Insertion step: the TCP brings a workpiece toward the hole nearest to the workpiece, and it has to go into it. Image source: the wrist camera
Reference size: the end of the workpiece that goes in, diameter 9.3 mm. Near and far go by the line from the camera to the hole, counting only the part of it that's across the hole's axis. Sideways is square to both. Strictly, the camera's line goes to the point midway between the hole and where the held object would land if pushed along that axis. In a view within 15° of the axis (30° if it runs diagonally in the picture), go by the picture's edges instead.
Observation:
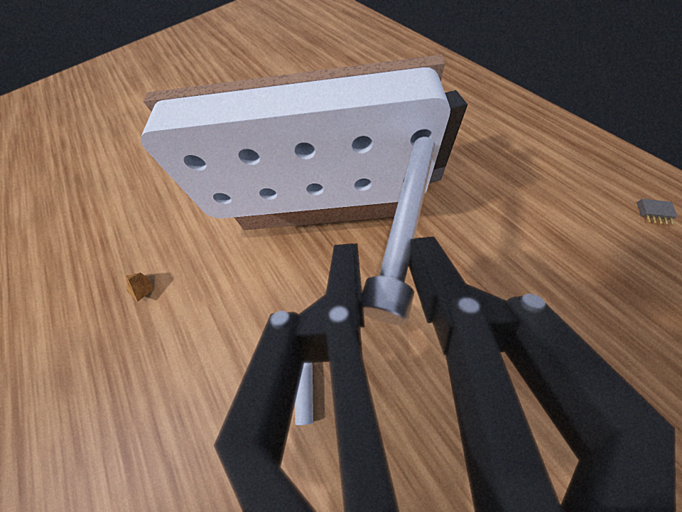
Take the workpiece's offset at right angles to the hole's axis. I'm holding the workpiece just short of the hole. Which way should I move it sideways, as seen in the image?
Left.
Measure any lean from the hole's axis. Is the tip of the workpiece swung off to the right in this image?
Yes.
